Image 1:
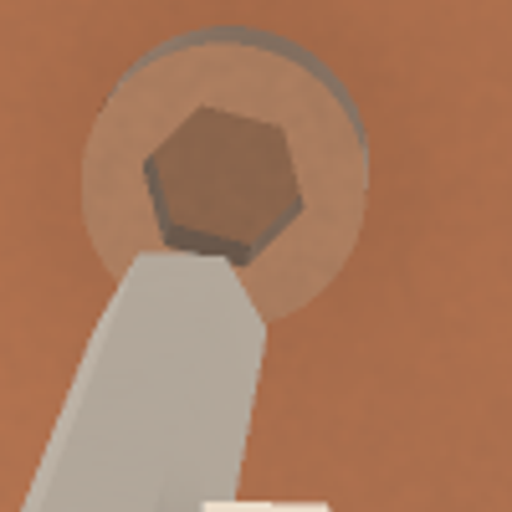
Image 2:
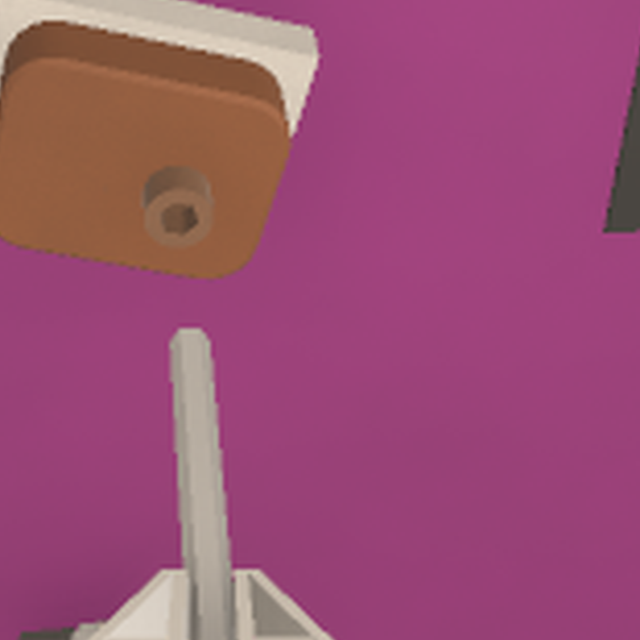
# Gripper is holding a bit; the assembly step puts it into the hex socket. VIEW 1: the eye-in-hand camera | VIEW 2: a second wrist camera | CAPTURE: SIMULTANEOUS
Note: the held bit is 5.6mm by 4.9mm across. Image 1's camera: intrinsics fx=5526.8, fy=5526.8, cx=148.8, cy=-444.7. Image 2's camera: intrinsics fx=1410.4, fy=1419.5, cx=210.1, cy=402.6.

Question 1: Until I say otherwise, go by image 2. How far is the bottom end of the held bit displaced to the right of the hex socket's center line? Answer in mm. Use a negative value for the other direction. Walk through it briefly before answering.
Tip at (189, 340), hex socket at (178, 218)
Gap along the axis ≈ 31.1 mm
Pushed straight in, it lands at (180, 214)
Its miss has a component of 1.8 px right
Scale that way ≈ 6.34 px/mm
Offset = 1.8 / 6.34 = 0.3 mm
Answer: 0.3
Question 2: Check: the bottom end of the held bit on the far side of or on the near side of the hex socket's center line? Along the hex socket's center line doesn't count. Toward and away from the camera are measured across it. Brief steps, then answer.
Tip at (189, 340), hex socket at (178, 218)
Gap along the axis ≈ 31.1 mm
Pushed straight in, it lands at (180, 214)
Its miss has a component of 4.5 px to the near side
Scale that way ≈ 5.3 px/mm
Offset = 4.5 / 5.3 = 0.8 mm
Answer: Near side
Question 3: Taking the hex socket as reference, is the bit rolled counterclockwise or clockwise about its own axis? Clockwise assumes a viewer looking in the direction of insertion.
Counterclockwise
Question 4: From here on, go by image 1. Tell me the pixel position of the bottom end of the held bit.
(181, 327)
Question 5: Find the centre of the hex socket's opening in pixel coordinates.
(223, 186)
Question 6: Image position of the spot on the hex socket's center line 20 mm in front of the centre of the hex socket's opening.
(202, 256)
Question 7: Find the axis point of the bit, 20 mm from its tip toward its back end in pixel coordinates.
(151, 427)
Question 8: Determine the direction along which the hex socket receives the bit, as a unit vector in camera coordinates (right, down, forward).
[0.05, -0.01, 1.00]
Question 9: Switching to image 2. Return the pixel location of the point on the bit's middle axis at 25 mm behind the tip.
(199, 464)
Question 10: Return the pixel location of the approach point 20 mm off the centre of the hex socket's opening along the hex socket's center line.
(184, 296)
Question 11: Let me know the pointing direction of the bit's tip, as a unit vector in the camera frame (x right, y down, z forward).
[-0.06, -0.67, 0.74]
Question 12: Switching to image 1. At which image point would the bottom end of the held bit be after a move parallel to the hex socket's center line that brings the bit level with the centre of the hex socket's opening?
(216, 209)
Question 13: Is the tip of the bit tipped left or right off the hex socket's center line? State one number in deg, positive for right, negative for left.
0
